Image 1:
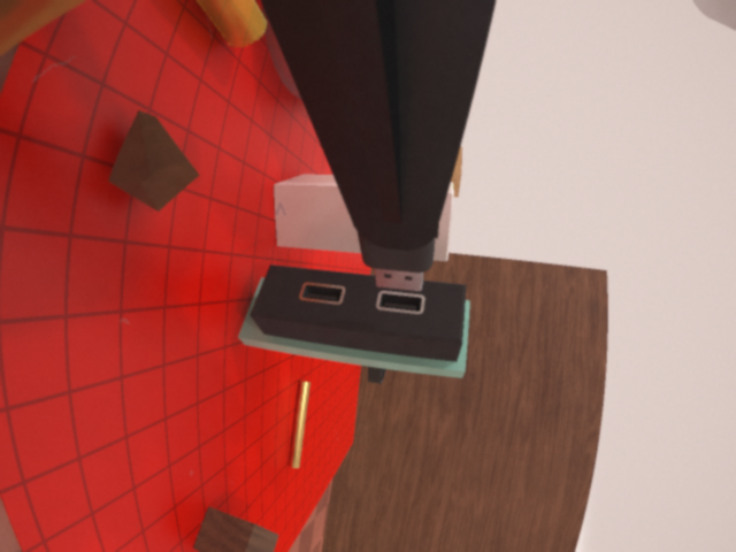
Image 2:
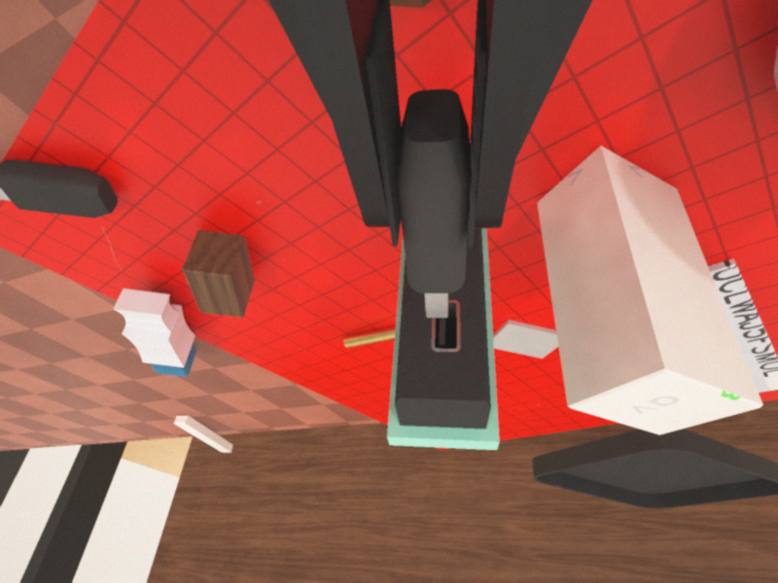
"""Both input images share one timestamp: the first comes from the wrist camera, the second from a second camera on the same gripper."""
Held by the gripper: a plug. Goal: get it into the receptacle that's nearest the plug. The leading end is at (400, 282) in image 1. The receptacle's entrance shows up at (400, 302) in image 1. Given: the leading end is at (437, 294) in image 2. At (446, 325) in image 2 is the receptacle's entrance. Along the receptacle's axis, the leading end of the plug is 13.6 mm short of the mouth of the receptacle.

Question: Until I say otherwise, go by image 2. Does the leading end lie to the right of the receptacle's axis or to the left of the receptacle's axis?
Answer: left

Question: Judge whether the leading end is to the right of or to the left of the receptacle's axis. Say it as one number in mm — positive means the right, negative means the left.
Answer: -2

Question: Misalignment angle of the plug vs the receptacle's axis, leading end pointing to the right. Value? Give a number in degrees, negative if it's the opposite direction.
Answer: 0

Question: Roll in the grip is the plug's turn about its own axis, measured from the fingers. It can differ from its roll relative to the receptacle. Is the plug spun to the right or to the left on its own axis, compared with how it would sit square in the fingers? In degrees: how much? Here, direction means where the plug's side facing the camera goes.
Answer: right, 2°

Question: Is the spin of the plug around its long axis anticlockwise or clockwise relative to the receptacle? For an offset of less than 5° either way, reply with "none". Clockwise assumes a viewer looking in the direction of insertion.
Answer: none

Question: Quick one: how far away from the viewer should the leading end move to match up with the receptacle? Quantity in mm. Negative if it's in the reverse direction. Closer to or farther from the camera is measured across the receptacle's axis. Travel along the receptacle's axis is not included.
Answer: 0

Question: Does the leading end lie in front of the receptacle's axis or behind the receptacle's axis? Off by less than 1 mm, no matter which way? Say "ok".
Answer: ok

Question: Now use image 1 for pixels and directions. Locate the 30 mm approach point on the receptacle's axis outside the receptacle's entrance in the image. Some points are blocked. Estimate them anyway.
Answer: (397, 236)

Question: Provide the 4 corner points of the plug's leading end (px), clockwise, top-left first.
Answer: (379, 273), (423, 277), (421, 291), (376, 287)

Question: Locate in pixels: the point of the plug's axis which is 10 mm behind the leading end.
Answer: (398, 259)

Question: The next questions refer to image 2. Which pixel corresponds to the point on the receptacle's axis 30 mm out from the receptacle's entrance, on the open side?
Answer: (446, 241)

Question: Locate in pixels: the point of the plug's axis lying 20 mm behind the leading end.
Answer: (435, 230)

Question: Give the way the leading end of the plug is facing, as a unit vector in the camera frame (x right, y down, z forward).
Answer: [0.10, 0.57, 0.82]

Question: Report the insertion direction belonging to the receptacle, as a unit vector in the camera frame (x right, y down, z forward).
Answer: [0.10, 0.57, 0.82]

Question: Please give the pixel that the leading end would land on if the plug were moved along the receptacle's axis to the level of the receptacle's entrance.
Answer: (438, 326)

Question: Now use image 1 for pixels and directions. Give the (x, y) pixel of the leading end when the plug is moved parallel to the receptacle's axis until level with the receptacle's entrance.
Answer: (401, 307)
